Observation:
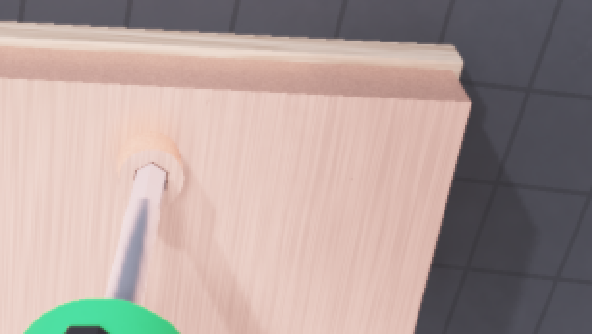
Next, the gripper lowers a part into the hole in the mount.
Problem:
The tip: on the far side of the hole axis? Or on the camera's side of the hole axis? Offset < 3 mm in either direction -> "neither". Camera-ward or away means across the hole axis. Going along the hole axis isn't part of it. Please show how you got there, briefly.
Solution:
Tip at [151, 177], hole at [150, 179]
Gap along the axis ≈ 0.4 mm
Pushed straight in, it lands at [151, 176]
Its miss has a component of 3.6 px towards the camera
Scale that way ≈ 6.73 px/mm
Offset = 3.6 / 6.73 = 0.5 mm
Answer: neither

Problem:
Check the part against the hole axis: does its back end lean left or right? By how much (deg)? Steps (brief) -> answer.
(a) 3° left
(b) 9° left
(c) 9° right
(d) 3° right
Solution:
Tip at [151, 177]
30 mm back along its center line: [125, 293]
If it were straight, that would be at [164, 291]
The difference has a component of 39.2 px left
At about 8.41 px/mm, that's 39.2 / 8.41 = 4.7 mm
Its back end leans asin(4.7 / 30) = 9° that way, so its tip points right
Answer: b

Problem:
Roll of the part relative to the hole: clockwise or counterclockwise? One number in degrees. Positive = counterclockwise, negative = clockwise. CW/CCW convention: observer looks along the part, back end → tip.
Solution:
3

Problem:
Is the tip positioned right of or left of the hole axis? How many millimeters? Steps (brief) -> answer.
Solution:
Tip at [151, 177], hole at [150, 179]
Gap along the axis ≈ 0.4 mm
Pushed straight in, it lands at [151, 176]
Its miss has a component of 0.8 px right
Scale that way ≈ 7.37 px/mm
Offset = 0.8 / 7.37 = 0.1 mm
Answer: 0.1 mm right

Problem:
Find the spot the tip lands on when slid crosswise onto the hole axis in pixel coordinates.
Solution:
[150, 181]

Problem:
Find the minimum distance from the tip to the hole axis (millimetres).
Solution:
0.5
